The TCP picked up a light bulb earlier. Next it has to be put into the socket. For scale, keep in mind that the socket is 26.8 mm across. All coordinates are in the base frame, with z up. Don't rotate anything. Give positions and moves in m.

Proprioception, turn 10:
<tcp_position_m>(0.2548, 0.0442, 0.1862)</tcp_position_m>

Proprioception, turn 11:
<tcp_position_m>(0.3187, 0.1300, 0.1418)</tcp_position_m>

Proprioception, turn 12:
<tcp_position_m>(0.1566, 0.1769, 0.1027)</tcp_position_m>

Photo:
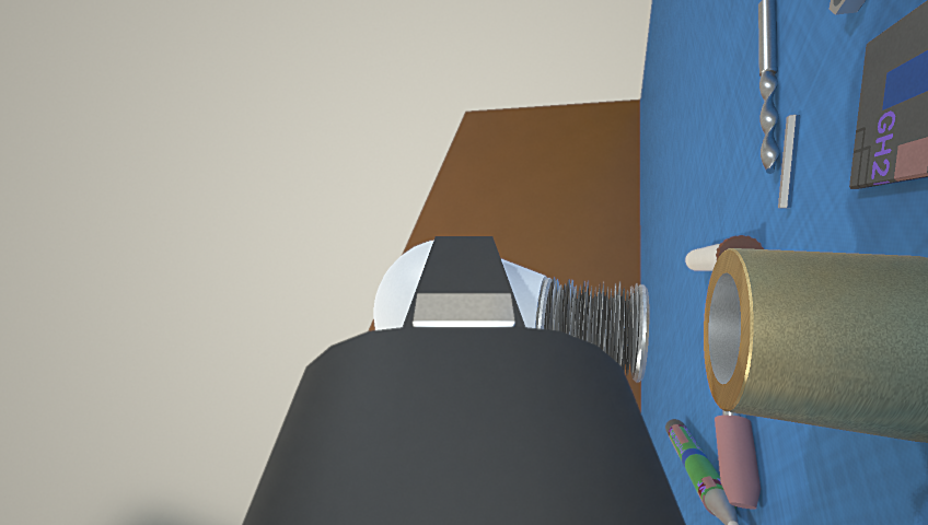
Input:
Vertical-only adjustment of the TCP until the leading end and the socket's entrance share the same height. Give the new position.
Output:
(0.1566, 0.1769, 0.0853)
